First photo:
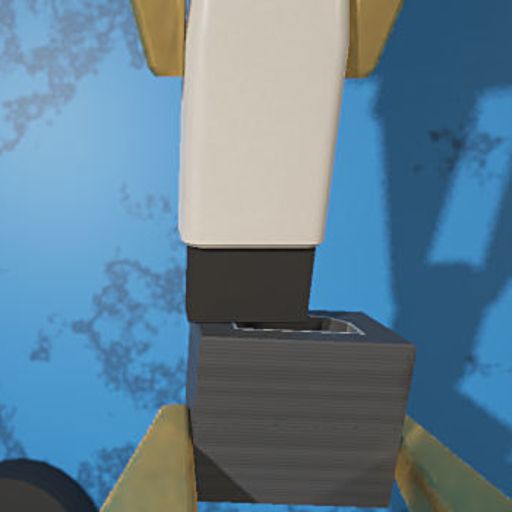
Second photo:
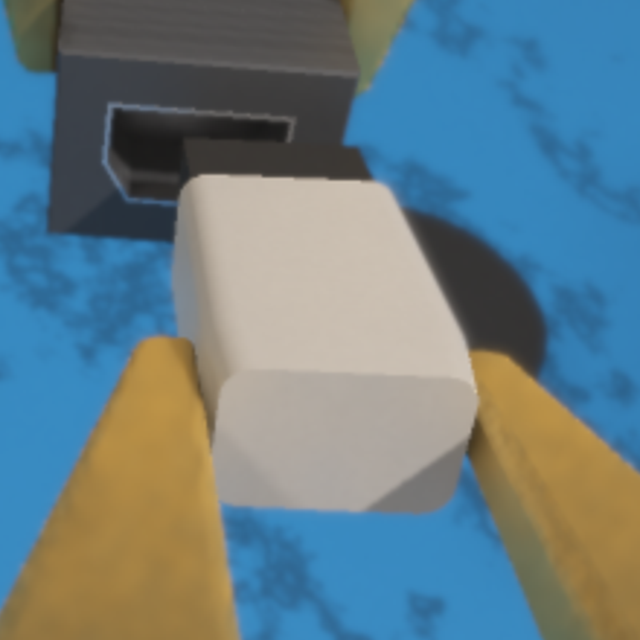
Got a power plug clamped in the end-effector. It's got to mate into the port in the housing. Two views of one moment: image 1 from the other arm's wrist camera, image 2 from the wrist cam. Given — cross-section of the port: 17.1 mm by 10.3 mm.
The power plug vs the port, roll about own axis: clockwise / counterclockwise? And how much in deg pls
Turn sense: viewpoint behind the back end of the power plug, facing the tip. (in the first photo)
Counterclockwise, 1.3°

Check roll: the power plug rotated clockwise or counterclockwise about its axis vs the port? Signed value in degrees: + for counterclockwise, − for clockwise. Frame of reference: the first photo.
+1.3

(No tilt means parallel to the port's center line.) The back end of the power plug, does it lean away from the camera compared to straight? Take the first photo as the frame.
No

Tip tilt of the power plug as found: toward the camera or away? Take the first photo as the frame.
As found, the tip is tilted 7.7° away from the camera.

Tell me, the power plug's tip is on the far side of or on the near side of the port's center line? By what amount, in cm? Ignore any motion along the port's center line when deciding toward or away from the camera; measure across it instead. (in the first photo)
Far side, 0.05 cm

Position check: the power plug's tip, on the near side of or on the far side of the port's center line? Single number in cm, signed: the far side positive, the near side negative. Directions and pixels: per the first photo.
+0.05

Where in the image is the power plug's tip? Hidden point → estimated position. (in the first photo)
(242, 311)

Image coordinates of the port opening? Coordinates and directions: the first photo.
(291, 322)

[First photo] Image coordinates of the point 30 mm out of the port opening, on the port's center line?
(316, 98)

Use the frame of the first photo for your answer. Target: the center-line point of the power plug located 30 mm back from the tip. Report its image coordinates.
(258, 87)

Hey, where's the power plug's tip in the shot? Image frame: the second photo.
(263, 187)

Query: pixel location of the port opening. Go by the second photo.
(194, 159)

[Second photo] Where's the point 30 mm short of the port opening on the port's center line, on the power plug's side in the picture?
(207, 362)

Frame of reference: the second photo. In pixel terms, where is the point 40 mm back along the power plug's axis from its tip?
(338, 437)

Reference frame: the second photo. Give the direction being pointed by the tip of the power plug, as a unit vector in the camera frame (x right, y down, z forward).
[0.03, -0.50, 0.87]

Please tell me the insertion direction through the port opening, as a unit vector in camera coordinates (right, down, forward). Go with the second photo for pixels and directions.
[0.07, -0.60, 0.79]

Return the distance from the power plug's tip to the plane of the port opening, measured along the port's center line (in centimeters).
0.10 cm

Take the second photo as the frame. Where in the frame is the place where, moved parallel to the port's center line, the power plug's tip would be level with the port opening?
(263, 181)

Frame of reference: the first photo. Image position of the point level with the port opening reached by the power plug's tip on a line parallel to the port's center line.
(241, 318)

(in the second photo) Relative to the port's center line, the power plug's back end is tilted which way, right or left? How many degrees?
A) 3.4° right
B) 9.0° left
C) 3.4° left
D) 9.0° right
A

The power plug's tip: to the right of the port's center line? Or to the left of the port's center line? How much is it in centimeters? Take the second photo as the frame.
Right, 0.65 cm
